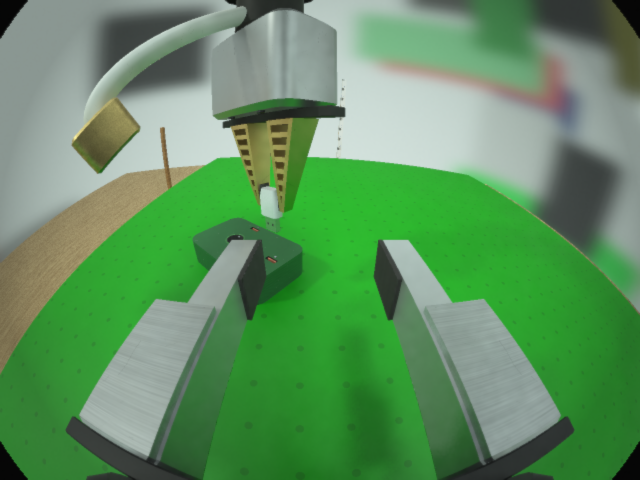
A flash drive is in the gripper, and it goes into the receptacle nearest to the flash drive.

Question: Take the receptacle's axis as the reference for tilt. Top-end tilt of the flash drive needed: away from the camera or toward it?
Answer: The top end needs tilting 5° toward the camera.

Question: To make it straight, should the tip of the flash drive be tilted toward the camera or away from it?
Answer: The tip should be tilted 5° away from the camera.

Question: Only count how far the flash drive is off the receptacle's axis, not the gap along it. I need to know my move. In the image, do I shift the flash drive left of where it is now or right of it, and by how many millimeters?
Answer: Left of it, 3.3 mm

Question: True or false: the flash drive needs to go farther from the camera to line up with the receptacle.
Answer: True
